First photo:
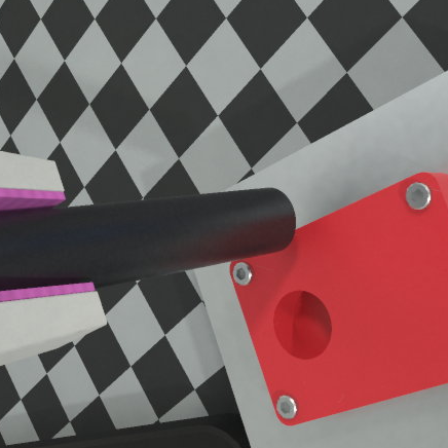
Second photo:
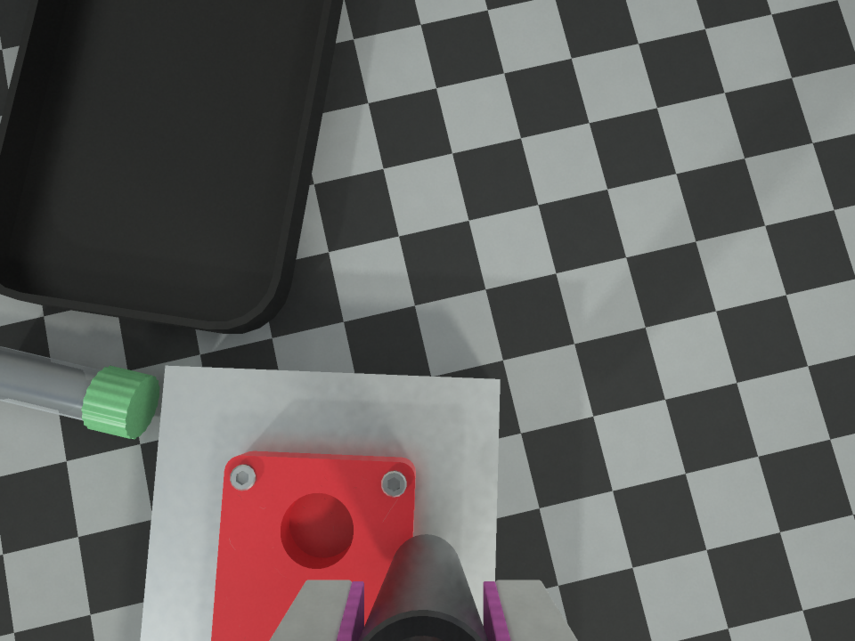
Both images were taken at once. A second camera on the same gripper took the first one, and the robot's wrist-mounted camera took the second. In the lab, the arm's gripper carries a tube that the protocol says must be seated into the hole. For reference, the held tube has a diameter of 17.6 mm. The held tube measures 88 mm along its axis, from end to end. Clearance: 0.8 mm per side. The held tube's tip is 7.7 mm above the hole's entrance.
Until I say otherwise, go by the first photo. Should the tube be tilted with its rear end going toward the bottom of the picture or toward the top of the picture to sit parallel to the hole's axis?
Up
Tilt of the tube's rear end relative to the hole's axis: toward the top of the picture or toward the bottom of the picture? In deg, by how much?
Down, 1.9 deg
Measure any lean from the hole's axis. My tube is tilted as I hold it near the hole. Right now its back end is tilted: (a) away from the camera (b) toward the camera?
a
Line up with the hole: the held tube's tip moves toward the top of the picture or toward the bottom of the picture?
Down
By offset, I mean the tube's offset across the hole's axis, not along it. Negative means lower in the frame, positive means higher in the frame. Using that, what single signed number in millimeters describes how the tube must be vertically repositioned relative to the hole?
-29.6 mm
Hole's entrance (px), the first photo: (301, 324)
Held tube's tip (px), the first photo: (271, 220)
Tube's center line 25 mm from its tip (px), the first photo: (201, 230)
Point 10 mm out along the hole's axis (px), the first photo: (281, 331)
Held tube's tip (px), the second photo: (426, 571)
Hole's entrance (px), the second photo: (317, 530)
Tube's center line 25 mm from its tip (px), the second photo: (425, 590)
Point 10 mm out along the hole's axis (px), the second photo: (309, 540)
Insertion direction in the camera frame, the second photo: [0.00, 0.12, 0.99]
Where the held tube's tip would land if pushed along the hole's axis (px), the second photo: (426, 563)
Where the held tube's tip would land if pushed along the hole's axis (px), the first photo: (287, 218)
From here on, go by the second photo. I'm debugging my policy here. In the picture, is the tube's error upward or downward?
Downward
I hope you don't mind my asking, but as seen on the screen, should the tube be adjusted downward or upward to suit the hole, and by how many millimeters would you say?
Upward, 8.1 mm
